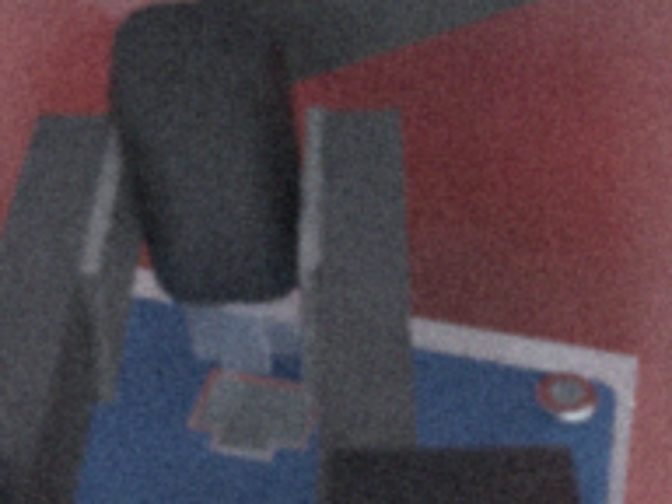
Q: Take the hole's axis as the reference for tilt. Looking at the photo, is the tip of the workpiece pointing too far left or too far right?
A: It's pointing too far right.
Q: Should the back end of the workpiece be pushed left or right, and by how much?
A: Right, 4°
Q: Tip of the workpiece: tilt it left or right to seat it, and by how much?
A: Left by 4°
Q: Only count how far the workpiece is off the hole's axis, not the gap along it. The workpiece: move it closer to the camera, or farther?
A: Closer
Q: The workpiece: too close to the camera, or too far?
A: Too far
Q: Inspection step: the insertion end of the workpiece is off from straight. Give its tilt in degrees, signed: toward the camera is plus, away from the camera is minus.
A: -15°
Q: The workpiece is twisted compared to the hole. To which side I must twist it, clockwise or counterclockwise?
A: Clockwise
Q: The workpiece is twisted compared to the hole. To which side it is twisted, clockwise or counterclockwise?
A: Counterclockwise
